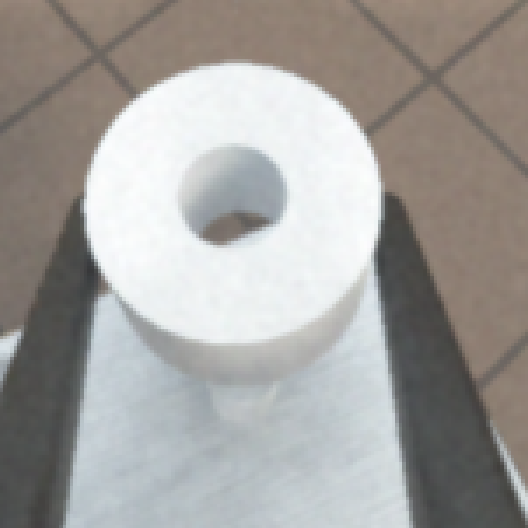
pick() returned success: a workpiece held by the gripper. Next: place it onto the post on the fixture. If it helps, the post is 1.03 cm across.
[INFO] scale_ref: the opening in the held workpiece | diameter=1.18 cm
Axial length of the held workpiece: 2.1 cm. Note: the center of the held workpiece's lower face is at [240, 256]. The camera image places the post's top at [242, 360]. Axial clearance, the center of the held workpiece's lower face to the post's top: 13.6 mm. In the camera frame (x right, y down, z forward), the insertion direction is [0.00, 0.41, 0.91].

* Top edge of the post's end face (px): [242, 319]
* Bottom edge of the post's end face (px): [242, 401]
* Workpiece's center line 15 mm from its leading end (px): [235, 214]
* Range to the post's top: 14.8 cm
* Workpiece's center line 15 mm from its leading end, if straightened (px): [241, 225]
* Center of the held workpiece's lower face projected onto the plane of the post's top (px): [240, 280]

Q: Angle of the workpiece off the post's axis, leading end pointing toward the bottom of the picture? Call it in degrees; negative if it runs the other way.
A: 5

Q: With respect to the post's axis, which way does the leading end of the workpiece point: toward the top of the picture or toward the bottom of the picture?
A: Down

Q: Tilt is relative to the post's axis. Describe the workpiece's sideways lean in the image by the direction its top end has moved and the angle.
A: Left, 3°

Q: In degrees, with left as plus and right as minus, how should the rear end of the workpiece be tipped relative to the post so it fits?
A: -3°

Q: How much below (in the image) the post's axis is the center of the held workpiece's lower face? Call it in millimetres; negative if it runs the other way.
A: -10.3

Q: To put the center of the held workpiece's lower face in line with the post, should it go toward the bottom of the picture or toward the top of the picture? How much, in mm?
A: 10.3 mm down
